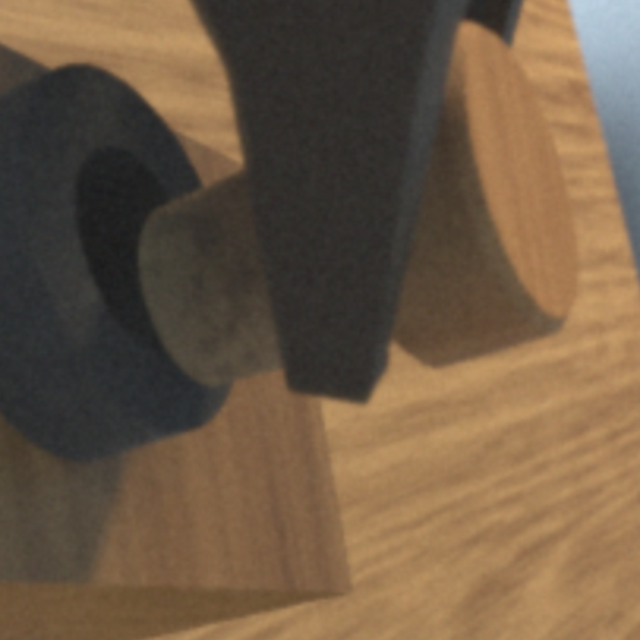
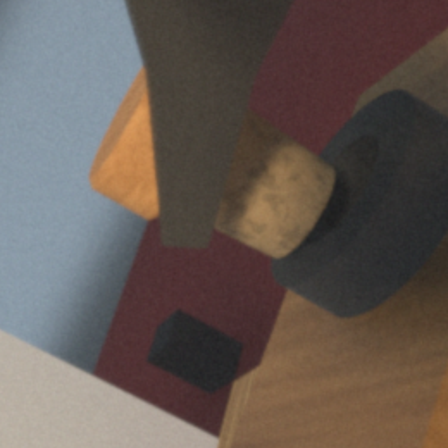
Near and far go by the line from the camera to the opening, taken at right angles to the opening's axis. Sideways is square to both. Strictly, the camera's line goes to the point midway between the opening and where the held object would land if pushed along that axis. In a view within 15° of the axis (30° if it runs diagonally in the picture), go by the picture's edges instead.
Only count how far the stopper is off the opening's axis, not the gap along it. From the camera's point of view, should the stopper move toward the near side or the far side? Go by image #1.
Toward the near side.
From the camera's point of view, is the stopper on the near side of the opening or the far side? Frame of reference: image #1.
The far side.
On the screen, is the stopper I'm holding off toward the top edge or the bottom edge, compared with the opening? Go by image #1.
bottom
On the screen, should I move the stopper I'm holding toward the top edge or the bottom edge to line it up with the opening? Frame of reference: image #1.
top
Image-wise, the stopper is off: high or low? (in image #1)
Low
